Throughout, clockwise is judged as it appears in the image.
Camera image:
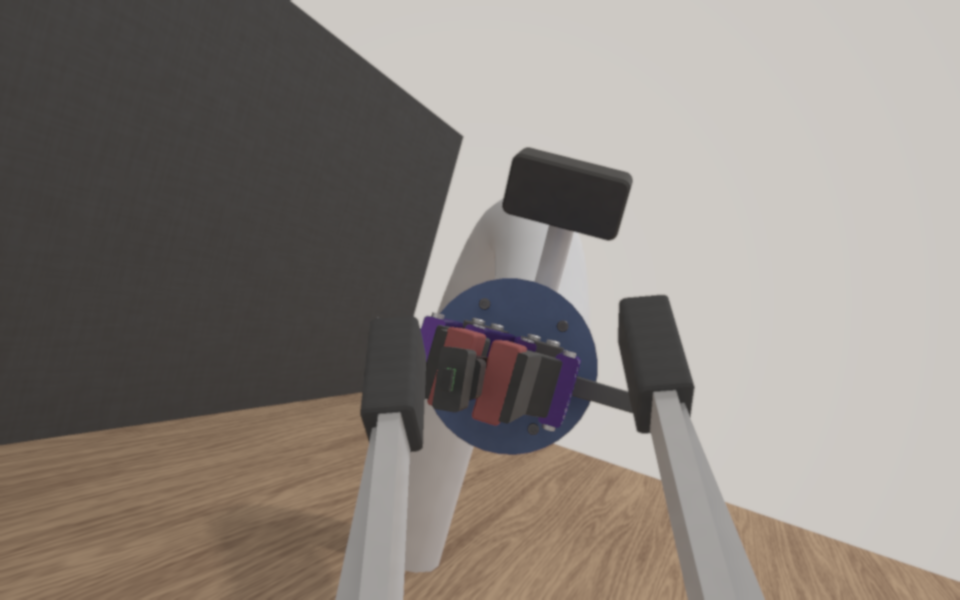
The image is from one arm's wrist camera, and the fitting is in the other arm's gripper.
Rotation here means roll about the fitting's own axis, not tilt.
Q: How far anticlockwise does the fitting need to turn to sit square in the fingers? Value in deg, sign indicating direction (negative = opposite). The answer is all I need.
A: -7
